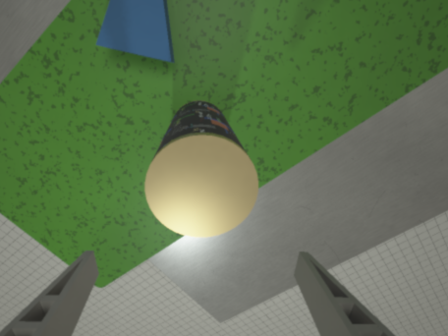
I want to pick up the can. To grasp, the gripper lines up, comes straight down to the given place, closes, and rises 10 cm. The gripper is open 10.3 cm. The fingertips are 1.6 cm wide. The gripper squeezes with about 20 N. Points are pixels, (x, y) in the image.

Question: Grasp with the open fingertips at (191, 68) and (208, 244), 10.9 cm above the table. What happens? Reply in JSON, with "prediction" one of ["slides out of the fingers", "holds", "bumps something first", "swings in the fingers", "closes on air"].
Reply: {"prediction": "holds"}
